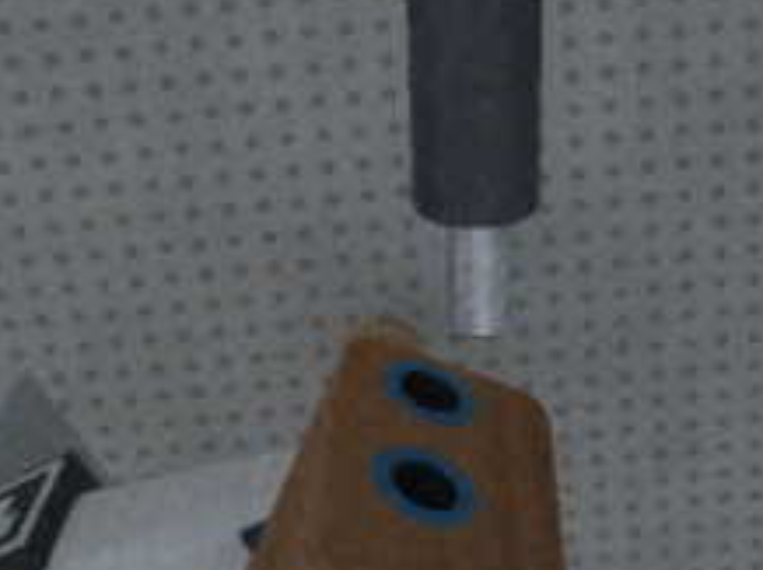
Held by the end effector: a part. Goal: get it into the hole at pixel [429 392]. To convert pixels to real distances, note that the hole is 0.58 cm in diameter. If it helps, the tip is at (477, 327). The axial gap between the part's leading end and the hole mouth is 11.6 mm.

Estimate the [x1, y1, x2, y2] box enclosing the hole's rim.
[399, 371, 460, 413]
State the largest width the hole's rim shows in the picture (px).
66
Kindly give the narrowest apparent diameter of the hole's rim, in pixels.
34
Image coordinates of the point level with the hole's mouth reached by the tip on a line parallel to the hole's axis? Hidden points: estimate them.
(422, 440)
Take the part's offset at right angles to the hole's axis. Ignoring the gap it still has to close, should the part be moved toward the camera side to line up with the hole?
No
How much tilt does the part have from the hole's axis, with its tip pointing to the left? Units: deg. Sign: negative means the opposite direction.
-22.7
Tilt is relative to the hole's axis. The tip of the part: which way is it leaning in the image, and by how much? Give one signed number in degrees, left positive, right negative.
-22.7°
